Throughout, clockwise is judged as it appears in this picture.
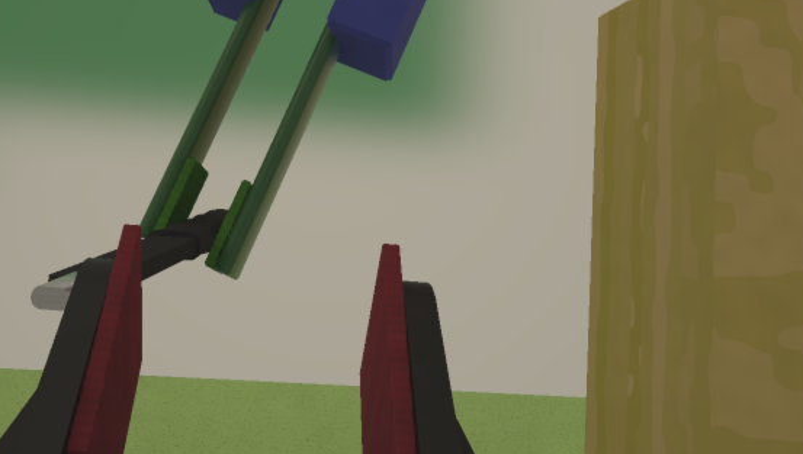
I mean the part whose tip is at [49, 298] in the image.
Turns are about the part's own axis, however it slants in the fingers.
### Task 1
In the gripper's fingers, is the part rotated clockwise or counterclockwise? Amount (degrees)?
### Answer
Counterclockwise, 19°
